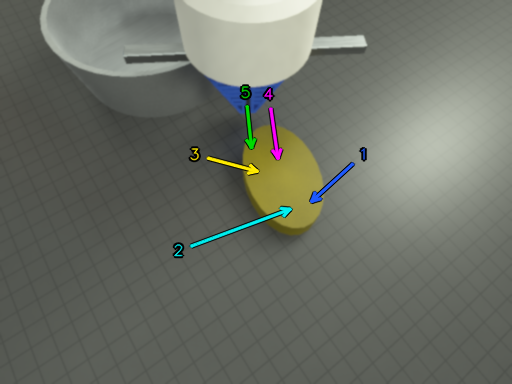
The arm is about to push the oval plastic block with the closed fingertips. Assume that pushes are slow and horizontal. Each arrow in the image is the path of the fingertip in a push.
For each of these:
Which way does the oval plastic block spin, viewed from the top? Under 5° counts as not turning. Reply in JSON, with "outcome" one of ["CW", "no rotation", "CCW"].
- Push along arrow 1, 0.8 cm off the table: {"outcome": "CW"}
